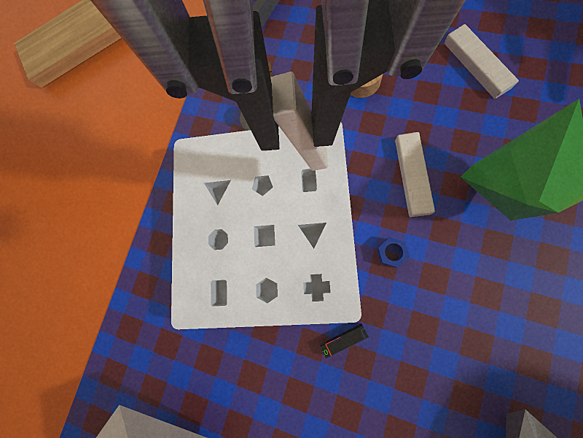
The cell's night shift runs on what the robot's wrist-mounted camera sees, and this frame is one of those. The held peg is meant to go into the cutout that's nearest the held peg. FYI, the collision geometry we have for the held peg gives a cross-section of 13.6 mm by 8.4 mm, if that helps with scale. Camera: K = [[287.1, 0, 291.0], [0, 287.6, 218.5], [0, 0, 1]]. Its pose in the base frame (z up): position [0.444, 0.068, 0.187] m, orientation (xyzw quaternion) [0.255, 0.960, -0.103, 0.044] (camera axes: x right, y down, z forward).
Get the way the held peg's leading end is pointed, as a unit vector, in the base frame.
[-0.15, 0.08, -0.98]
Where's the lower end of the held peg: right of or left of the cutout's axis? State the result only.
Right
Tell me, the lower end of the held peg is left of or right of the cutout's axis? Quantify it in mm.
Right, 7 mm
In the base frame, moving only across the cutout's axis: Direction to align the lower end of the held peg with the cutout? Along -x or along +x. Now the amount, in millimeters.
+x, 7 mm
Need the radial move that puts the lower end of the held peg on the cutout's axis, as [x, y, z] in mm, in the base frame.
[6.9, -2.7, 0.0]
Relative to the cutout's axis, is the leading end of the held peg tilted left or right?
Right
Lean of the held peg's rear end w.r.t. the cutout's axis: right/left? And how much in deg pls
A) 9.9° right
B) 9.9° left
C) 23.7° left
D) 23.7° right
B
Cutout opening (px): [308, 180]
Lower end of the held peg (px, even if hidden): [318, 156]
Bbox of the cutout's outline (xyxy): [300, 168, 317, 192]
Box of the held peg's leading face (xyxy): [310, 142, 327, 170]
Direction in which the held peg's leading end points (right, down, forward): [0.31, 0.16, 0.94]
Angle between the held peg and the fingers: 15.1°
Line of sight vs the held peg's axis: 25.1°
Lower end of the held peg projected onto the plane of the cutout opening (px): [321, 178]
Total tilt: 9.9°
